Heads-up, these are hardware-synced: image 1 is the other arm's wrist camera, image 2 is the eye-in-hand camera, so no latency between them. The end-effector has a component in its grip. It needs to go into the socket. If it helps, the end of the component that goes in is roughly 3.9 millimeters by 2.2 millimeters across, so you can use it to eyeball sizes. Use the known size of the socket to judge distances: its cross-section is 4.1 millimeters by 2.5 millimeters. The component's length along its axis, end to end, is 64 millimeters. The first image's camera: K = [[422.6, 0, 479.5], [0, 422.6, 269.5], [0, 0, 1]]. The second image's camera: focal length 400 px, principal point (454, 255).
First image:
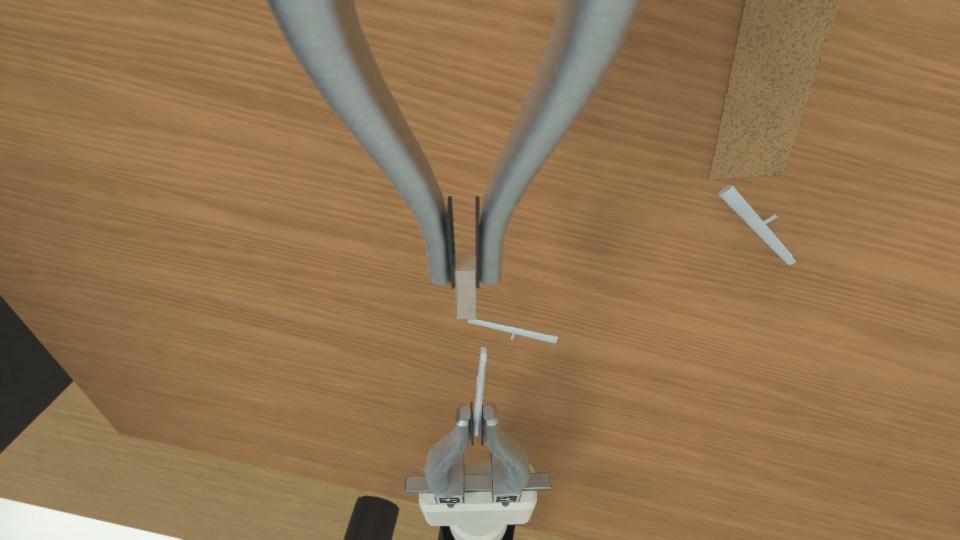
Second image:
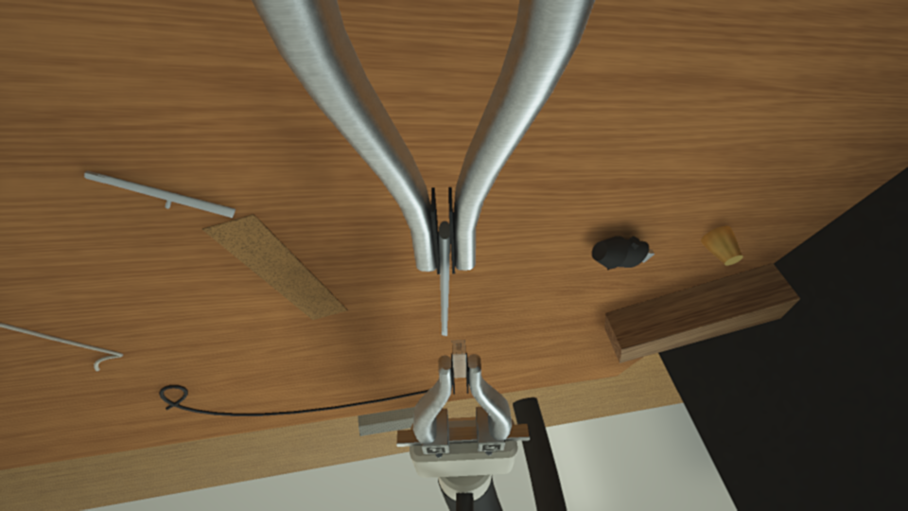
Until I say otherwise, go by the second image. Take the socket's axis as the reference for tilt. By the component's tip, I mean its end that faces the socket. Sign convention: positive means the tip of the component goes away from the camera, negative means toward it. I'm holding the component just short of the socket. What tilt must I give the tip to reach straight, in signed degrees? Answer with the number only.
-4

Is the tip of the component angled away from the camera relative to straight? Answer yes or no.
yes

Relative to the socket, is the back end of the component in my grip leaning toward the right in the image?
Yes

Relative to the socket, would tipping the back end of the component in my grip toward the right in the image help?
No

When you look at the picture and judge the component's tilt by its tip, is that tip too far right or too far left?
The tip is too far left.

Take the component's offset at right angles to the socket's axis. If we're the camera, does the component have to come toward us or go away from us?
away from us

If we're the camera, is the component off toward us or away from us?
toward us

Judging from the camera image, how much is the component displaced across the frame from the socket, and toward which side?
5.8 mm toward the left

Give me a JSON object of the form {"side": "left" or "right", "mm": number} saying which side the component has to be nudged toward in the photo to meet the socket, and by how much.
{"side": "right", "mm": 5.8}

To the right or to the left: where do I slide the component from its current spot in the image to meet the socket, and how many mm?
To the right, 5.8 mm
